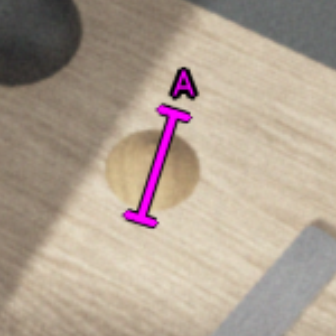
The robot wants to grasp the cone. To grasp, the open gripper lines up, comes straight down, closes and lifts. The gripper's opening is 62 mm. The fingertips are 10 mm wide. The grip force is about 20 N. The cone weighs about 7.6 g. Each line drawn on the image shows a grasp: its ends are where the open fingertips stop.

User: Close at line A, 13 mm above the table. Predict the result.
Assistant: It slips out of the fingers as they lift.
